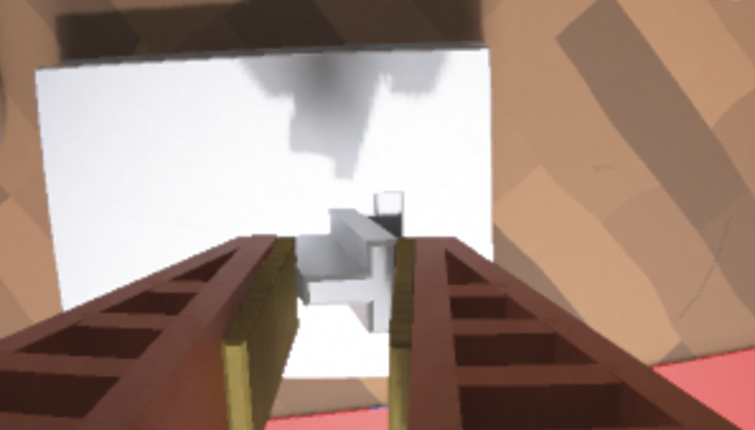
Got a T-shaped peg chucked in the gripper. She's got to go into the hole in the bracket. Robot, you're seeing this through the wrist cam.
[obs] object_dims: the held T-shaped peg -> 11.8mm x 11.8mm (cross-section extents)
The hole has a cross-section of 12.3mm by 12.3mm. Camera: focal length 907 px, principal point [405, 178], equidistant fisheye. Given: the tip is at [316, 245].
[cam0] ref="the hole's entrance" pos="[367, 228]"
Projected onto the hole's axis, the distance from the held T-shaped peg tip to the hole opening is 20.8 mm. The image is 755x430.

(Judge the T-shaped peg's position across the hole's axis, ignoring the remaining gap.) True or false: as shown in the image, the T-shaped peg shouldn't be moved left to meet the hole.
True
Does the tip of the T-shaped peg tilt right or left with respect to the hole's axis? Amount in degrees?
Left, 11°
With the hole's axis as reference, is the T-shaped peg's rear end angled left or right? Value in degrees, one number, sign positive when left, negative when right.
-11
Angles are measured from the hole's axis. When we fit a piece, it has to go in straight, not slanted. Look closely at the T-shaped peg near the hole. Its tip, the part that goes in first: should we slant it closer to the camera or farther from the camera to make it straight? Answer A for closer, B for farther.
A
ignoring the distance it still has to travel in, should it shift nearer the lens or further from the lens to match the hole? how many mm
further from the lens, 1 mm
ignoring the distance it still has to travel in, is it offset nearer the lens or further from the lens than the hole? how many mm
nearer the lens, 1 mm
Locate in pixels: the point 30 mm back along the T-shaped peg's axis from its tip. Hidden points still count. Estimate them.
[347, 284]
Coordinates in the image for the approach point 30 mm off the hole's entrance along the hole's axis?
[355, 283]
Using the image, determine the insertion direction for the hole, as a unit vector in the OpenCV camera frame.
[0.02, -0.22, 0.98]
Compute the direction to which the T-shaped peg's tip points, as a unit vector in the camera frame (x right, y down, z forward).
[-0.22, -0.09, 0.97]
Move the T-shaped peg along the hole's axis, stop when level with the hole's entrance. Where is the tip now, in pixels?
[329, 211]
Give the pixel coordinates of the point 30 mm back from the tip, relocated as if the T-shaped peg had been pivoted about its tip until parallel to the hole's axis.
[290, 314]
